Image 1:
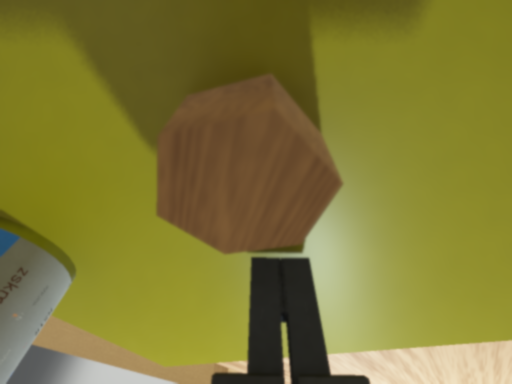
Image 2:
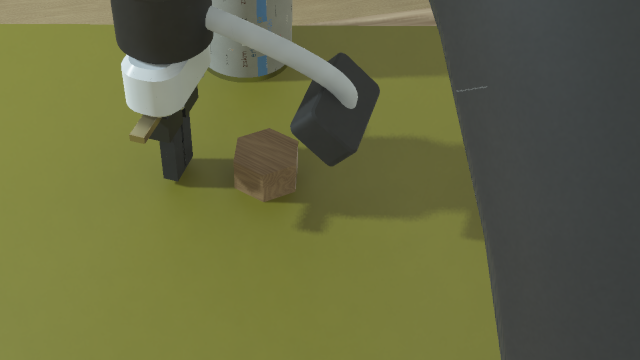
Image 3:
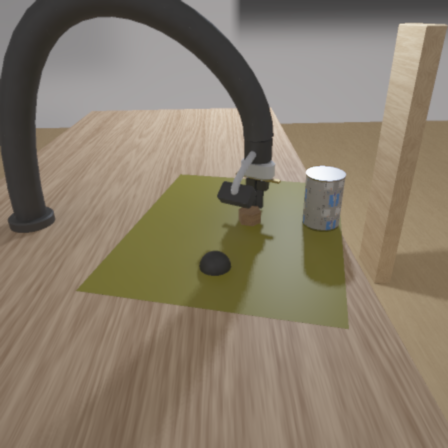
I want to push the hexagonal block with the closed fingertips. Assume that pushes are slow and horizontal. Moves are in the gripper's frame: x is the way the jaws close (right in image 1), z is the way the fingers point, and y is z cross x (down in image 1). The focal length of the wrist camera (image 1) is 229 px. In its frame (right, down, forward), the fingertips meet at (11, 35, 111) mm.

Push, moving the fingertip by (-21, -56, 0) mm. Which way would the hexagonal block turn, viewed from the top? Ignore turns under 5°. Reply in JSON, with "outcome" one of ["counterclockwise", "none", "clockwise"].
{"outcome": "clockwise"}

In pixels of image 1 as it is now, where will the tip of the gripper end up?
(226, 167)

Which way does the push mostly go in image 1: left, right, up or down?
up

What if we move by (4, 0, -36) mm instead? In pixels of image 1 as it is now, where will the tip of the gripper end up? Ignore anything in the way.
(297, 351)

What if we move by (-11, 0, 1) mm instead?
(256, 260)

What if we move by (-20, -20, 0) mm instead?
(236, 237)

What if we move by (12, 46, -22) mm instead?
(298, 345)
